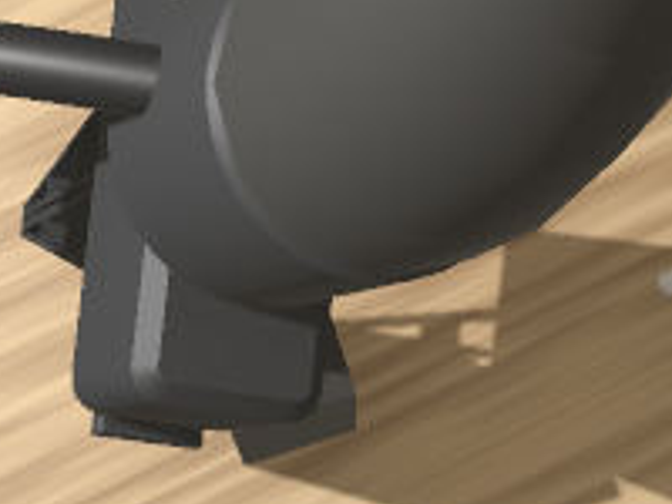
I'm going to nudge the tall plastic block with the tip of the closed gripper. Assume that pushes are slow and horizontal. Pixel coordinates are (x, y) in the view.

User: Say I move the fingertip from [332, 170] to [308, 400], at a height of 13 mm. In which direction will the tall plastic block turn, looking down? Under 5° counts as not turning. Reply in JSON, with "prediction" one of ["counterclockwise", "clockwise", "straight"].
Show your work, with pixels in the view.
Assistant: In the view, it goes mostly down.
The center of mass is at [280, 380]. Projected to the push's height, it's at [283, 395].
The push's line passes right of the center of mass.
Pushing down, right of the center of mass, turns it clockwise.
Answer: {"prediction": "clockwise"}
